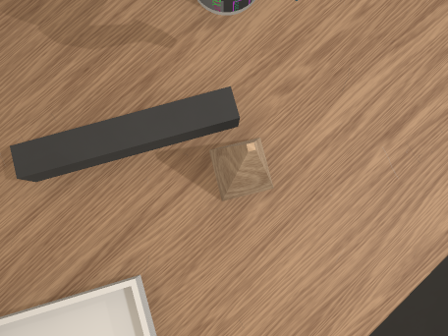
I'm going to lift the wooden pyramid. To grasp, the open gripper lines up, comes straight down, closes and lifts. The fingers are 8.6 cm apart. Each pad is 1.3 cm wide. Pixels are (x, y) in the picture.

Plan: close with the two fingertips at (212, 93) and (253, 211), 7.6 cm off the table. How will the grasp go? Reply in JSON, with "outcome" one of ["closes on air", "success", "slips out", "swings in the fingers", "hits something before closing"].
{"outcome": "success"}
